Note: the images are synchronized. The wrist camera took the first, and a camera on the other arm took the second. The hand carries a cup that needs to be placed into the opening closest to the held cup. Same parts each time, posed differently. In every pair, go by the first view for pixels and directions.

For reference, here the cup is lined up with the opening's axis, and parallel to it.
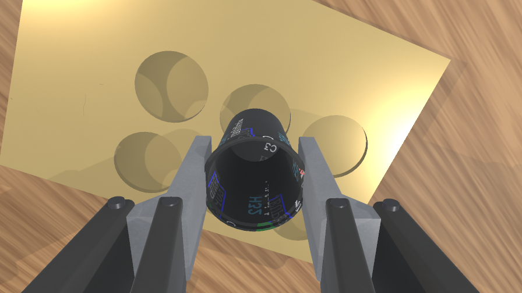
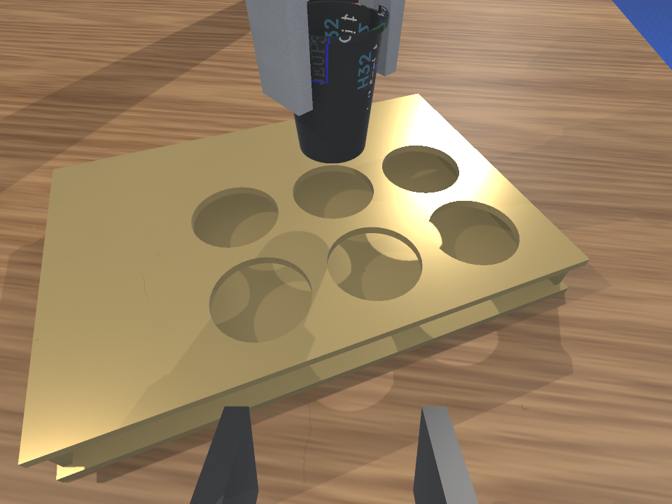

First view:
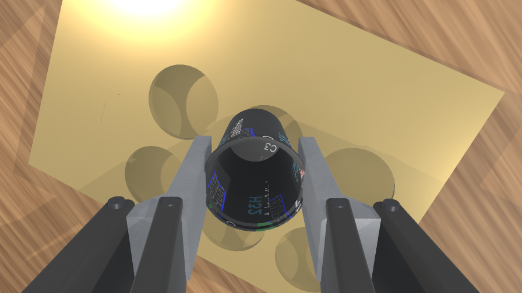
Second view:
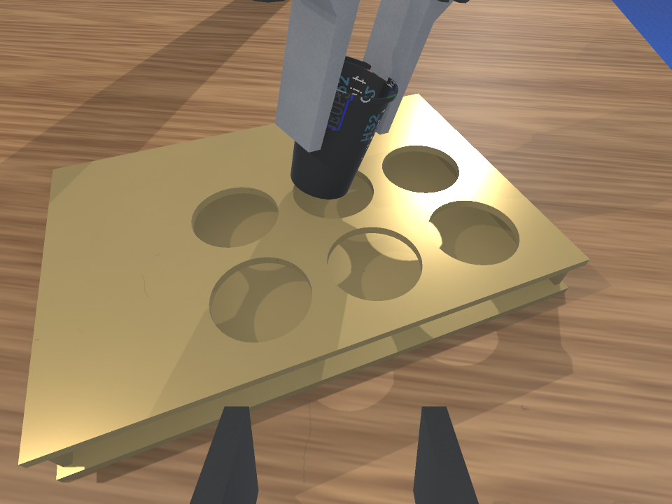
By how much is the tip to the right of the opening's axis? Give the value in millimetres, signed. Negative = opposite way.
-4
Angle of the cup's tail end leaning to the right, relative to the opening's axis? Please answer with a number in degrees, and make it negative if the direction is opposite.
14.6
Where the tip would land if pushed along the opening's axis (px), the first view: [257, 133]
